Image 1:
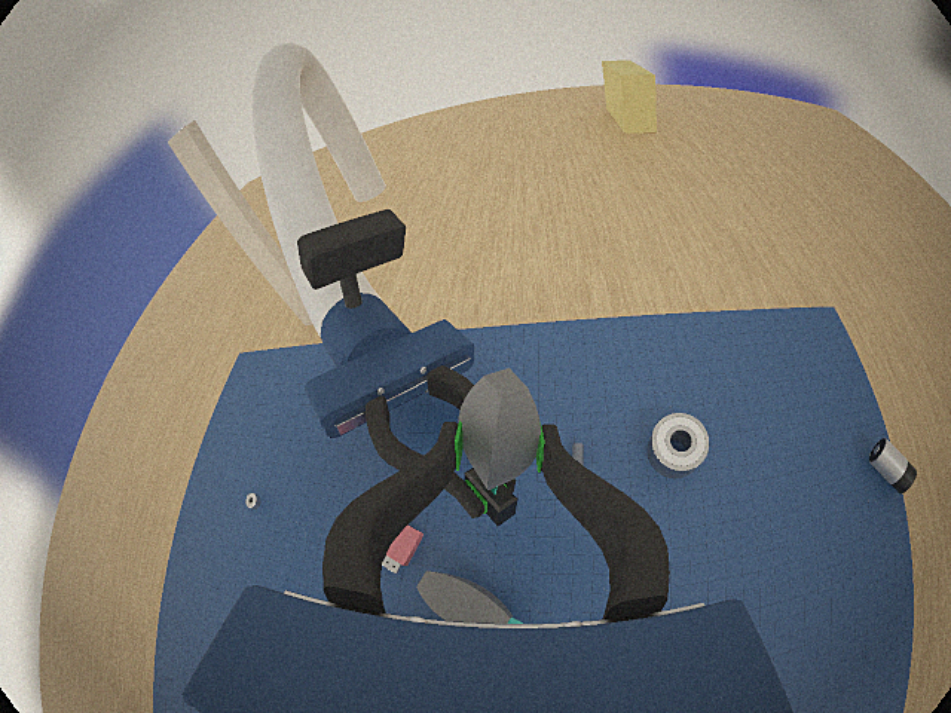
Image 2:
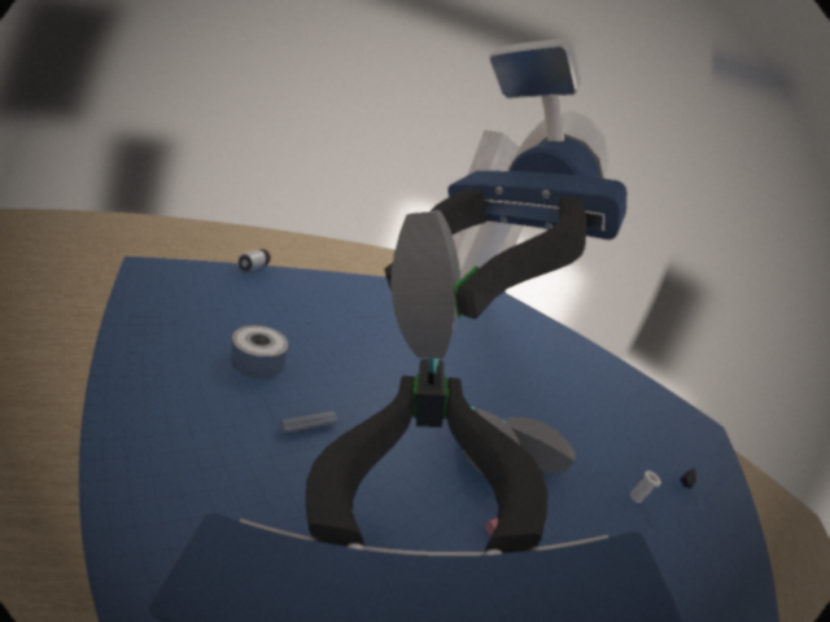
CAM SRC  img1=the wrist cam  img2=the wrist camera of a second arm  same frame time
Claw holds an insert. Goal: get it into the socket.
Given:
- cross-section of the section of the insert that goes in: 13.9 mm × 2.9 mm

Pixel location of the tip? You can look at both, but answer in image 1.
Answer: (490,485)
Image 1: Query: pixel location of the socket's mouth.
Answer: (486,479)
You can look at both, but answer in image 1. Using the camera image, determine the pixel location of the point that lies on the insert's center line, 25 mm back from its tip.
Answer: (494,457)
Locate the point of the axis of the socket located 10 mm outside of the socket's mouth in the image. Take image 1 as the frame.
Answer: (486,470)
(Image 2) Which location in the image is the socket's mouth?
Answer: (430,377)
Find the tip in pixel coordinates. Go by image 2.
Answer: (433,367)
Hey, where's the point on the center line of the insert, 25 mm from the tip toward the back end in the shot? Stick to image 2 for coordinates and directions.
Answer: (431,320)
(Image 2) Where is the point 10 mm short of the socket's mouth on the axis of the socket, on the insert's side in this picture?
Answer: (431,359)
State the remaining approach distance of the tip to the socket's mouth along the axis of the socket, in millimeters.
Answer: 2.7 mm
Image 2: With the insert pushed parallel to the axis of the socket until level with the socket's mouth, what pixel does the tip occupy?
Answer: (433,371)
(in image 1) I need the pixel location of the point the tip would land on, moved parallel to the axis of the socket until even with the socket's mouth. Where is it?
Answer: (490,487)
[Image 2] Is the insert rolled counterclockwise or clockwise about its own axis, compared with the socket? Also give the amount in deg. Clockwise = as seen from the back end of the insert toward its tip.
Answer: 9° clockwise
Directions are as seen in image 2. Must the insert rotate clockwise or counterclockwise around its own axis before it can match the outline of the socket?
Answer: counterclockwise
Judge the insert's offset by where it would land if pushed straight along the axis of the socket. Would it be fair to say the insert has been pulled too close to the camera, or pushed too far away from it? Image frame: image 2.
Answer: pushed
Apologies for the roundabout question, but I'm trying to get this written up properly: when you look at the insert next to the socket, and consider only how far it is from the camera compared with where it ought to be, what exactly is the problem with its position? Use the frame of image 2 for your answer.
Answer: It's too far from the camera
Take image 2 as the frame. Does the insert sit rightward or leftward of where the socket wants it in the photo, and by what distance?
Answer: Rightward, 1.3 mm
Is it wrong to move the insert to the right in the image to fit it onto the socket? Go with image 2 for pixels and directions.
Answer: Yes
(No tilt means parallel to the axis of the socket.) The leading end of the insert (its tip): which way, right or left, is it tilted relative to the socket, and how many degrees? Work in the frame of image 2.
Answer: Right, 5°
